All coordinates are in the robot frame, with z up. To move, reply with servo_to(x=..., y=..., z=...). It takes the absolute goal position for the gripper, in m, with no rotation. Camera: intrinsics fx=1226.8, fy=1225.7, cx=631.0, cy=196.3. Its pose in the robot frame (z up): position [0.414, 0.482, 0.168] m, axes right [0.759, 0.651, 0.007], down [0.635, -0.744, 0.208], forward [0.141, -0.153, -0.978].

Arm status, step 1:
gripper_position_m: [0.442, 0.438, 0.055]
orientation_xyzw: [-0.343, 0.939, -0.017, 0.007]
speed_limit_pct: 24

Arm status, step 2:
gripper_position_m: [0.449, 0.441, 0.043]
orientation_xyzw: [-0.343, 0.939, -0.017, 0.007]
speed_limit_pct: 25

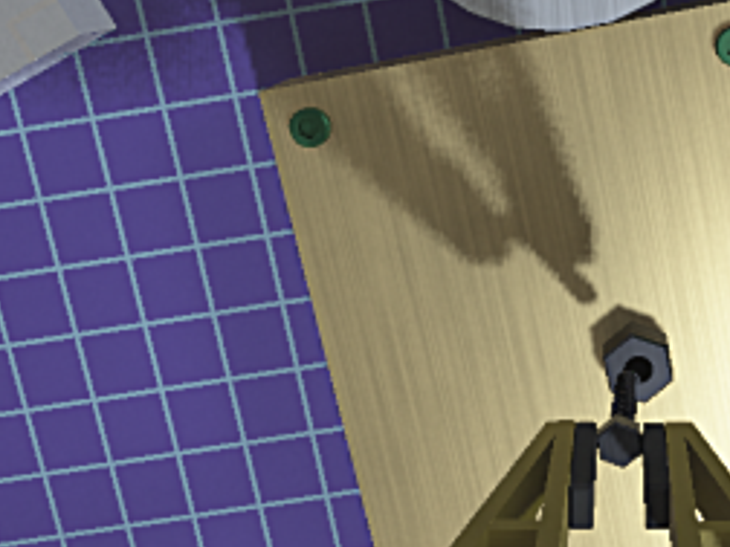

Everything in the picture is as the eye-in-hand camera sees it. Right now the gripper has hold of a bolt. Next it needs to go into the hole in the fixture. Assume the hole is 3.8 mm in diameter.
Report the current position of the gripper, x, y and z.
[0.449, 0.441, 0.043]

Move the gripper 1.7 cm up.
servo_to(x=0.449, y=0.441, z=0.060)
